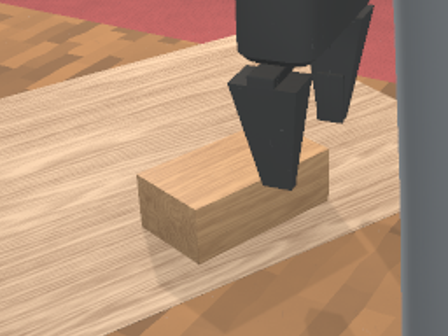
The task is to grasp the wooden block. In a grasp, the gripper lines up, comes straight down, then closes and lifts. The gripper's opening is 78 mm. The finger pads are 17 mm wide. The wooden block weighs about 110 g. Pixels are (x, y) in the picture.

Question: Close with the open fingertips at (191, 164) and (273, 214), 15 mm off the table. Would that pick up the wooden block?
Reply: Yes.
